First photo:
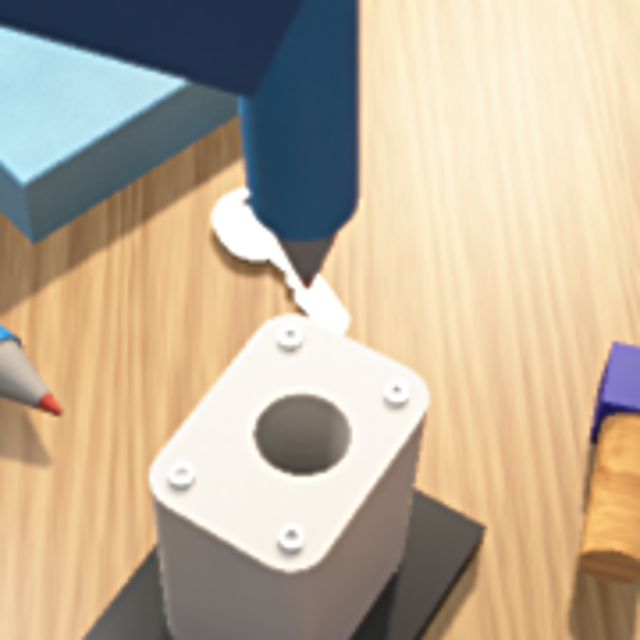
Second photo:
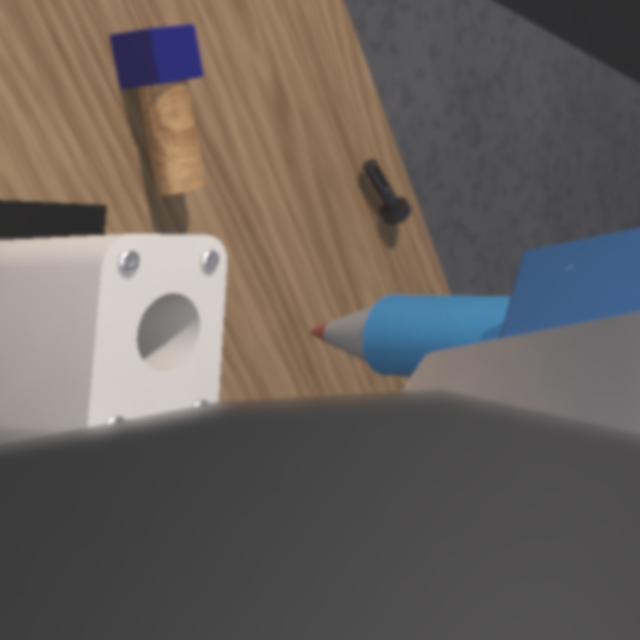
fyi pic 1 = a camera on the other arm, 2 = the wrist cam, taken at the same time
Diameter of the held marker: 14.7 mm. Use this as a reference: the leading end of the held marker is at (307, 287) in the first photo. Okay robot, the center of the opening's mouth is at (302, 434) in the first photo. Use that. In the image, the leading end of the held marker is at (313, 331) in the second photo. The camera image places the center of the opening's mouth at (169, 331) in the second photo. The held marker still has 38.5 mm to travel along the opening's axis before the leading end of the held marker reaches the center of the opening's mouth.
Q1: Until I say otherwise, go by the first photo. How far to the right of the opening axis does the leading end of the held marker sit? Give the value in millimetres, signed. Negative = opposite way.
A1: -0.2
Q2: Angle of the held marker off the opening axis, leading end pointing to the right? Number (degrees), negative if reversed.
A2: 2.9
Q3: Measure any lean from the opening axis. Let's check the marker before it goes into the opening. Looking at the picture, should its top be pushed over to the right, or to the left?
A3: Right
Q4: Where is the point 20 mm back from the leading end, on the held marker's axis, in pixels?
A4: (303, 191)
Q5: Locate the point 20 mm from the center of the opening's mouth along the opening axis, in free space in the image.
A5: (305, 363)
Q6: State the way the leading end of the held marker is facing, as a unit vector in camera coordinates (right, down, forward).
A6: [0.08, 0.56, 0.82]
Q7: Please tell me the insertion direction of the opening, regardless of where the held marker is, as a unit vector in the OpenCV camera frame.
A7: [0.03, 0.56, 0.83]
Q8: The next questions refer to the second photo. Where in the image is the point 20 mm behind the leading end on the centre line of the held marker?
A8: (394, 334)
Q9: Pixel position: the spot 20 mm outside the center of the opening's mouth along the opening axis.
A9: (242, 331)
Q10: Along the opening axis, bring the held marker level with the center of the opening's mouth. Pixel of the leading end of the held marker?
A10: (168, 331)
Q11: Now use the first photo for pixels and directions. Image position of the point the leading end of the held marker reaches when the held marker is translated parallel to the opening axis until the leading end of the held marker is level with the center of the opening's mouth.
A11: (301, 433)
